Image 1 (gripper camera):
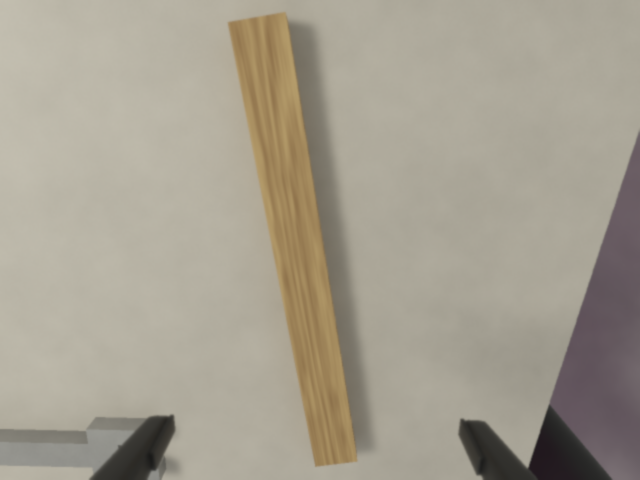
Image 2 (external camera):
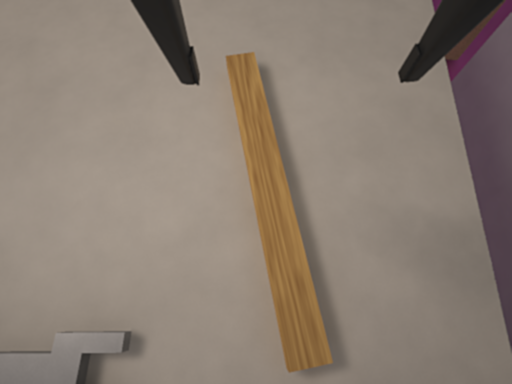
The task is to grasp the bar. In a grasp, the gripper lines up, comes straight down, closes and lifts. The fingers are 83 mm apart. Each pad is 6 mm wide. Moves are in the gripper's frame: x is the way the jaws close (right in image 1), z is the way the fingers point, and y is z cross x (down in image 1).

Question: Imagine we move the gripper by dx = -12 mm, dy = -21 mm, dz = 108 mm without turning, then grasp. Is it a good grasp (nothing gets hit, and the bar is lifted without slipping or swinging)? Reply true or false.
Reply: true

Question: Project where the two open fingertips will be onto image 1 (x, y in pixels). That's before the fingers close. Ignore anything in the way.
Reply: [221, 247] and [373, 249]

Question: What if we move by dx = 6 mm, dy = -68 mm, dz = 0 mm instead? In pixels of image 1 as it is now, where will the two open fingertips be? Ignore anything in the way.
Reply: [174, 188] and [513, 193]

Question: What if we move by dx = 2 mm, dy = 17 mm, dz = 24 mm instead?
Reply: [209, 413] and [437, 417]
